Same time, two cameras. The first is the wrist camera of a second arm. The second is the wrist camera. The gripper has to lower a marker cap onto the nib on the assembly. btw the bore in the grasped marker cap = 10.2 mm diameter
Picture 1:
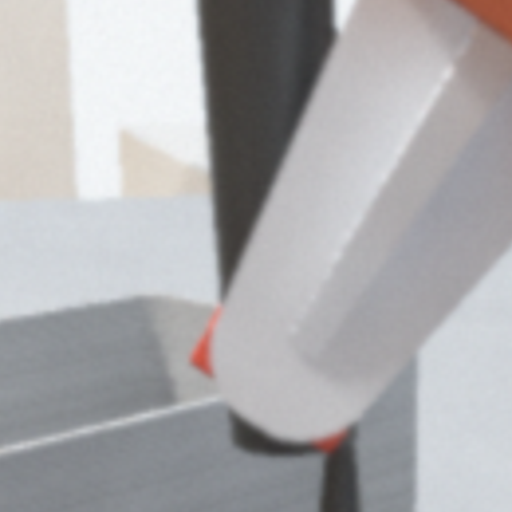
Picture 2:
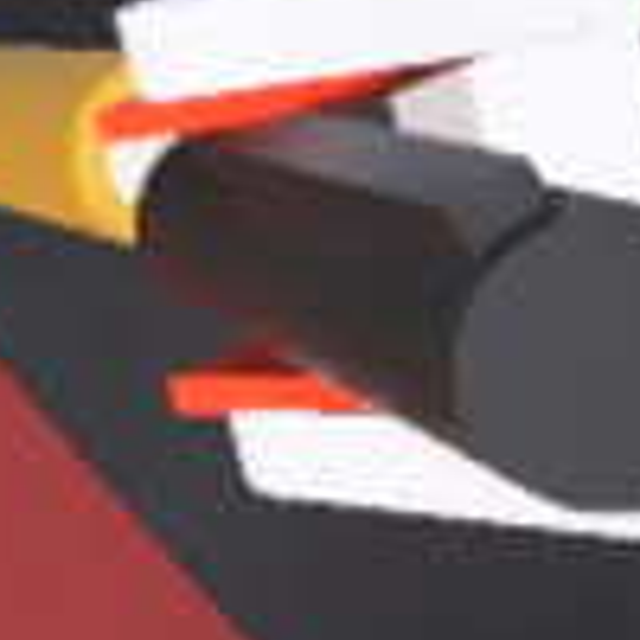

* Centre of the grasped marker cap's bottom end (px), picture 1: x=295, y=439
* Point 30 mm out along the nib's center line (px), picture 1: x=340, y=118

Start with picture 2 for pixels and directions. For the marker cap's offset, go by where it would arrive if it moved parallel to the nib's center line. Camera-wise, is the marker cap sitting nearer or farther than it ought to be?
nearer

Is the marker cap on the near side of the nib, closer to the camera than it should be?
Yes

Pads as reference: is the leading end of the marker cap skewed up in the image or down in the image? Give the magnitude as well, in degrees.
Up, 1.1°
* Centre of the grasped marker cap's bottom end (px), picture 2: x=235, y=216
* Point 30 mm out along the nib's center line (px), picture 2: x=528, y=203
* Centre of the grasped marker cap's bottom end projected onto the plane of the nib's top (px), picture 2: x=232, y=216
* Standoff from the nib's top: 0.5 mm
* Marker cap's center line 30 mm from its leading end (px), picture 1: x=273, y=114
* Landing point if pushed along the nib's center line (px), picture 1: x=295, y=444
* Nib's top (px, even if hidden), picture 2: x=293, y=168
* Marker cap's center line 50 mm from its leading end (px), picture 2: x=618, y=360
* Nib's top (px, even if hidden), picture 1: x=340, y=440

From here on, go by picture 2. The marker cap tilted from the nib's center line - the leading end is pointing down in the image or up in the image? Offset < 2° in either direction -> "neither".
Up

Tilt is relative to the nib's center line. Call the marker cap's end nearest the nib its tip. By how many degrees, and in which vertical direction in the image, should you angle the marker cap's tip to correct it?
2.5° down

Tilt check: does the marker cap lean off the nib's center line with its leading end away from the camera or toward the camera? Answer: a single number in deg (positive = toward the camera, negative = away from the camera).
-2.3

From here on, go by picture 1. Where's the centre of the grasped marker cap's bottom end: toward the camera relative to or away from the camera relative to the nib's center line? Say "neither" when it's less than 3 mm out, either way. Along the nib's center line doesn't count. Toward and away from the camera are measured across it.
neither

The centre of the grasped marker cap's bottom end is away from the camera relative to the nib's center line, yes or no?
No

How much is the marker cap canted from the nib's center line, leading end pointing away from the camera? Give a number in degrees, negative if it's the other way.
0.9

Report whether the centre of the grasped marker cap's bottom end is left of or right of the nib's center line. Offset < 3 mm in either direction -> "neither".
Left

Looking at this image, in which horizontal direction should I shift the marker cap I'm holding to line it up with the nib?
To the right.
